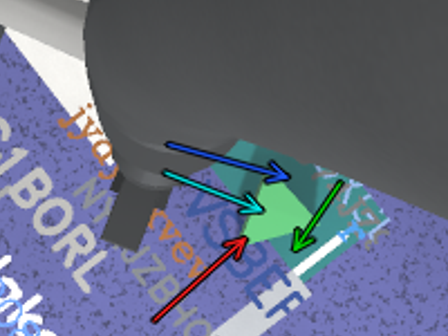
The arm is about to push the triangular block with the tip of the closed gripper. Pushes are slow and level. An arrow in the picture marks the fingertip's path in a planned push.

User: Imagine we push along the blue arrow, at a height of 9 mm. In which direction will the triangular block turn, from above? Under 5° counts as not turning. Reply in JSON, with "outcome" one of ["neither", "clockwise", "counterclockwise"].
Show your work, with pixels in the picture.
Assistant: The push goes from [168, 144] to [286, 177].
In the picture, it goes mostly right.
The center of mass is at [273, 214].
The push's line passes above the center of mass.
Pushing right, above the center of mass, turns it clockwise.
Answer: {"outcome": "clockwise"}
